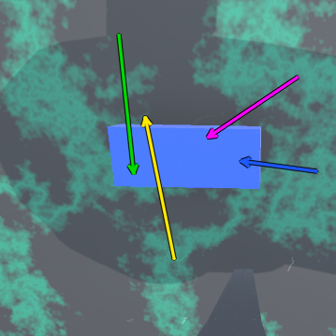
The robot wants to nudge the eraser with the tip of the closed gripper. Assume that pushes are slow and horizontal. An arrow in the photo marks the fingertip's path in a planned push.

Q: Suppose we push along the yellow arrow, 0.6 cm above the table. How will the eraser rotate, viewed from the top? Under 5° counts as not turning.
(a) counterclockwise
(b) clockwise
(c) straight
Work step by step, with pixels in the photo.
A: The push goes from (174, 258) to (145, 117).
In the photo, it goes mostly up.
The center of mass is at (189, 155).
The push's line passes left of the center of mass.
Pushing up, left of the center of mass, turns it clockwise.
Answer: b
